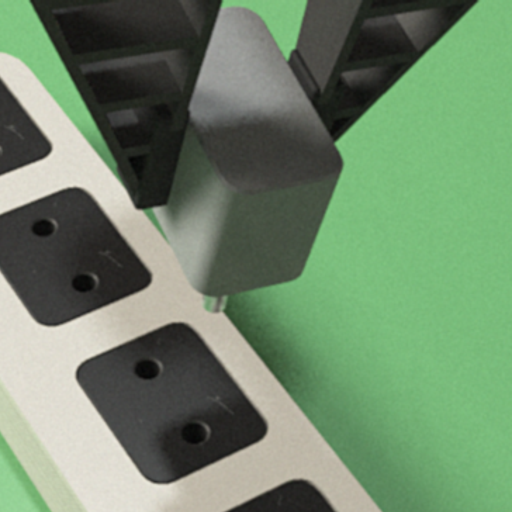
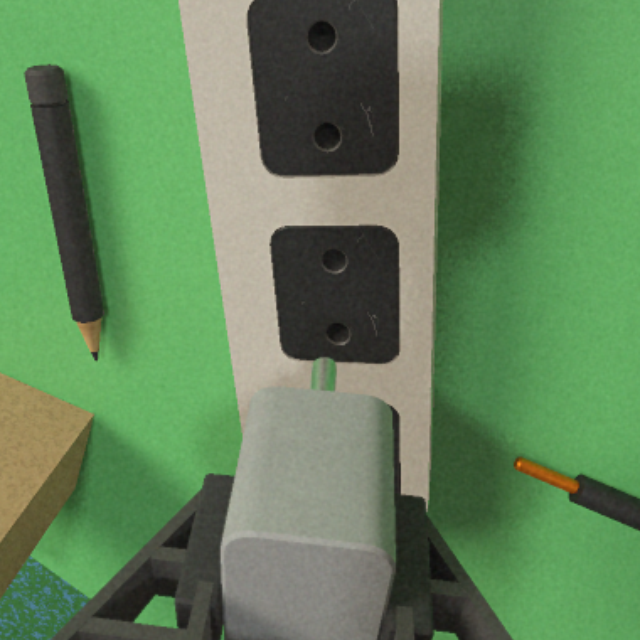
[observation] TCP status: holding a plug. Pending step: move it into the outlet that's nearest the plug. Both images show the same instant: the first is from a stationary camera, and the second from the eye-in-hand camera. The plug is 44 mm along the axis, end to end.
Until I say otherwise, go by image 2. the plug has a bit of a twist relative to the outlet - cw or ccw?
cw
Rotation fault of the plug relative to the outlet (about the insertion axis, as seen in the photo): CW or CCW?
CW
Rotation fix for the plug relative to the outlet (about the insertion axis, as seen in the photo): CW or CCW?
CCW
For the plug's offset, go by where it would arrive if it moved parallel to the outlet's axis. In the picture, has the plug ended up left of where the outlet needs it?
No
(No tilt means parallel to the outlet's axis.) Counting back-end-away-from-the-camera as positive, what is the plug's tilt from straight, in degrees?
5 degrees
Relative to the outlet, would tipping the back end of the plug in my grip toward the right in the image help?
No
